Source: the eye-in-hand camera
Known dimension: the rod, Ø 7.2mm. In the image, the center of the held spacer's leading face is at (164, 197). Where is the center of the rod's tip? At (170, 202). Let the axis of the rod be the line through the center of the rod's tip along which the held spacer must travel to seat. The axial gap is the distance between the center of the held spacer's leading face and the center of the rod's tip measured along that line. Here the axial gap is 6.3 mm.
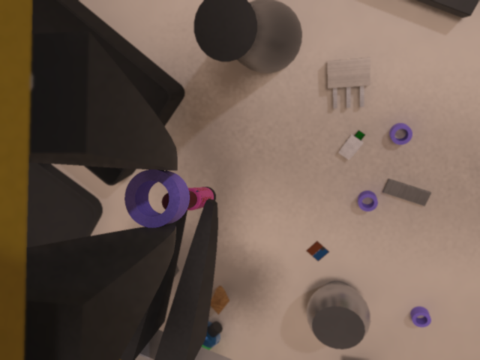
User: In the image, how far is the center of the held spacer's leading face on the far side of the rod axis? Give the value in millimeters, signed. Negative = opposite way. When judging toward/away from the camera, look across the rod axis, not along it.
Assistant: -0.3
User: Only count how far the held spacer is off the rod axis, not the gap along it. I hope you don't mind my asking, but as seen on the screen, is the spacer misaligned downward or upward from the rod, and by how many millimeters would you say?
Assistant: Upward, 2.0 mm
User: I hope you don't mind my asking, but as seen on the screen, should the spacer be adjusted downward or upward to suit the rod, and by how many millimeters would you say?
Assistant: Downward, 2.0 mm
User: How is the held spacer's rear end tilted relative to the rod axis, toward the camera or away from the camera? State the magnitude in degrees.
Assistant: 0 degrees
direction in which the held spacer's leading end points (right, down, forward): [0.16, 0.01, 0.99]
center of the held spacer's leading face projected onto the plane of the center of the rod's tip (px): (170, 196)
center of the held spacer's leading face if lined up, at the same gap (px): (163, 203)
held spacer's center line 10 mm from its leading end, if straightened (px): (152, 198)
